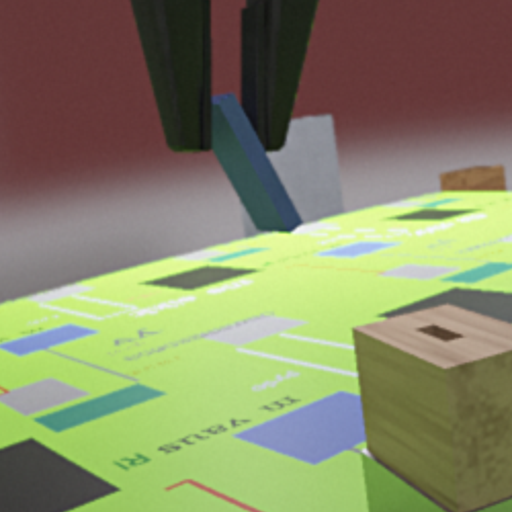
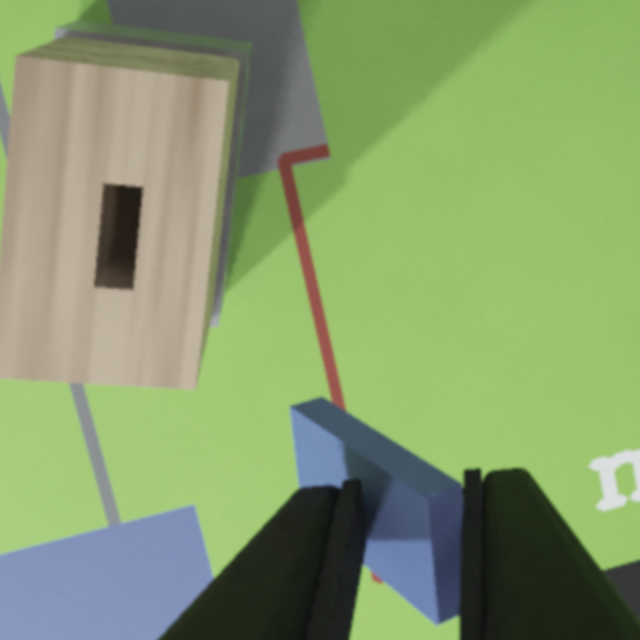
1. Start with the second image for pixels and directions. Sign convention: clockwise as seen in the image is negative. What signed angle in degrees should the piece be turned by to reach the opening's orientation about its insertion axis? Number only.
-12
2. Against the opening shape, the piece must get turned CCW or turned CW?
CW
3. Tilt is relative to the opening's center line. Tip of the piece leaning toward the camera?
No
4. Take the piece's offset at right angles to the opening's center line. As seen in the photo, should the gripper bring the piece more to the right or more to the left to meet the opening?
It should bring it more to the left.
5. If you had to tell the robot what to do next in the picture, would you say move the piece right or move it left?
I'd say move it left.
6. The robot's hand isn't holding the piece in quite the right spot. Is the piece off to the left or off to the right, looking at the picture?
It's off to the right.
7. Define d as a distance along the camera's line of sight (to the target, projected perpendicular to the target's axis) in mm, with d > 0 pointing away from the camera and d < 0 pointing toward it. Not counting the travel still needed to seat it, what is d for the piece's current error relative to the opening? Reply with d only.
17.5
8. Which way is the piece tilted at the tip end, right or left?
Left
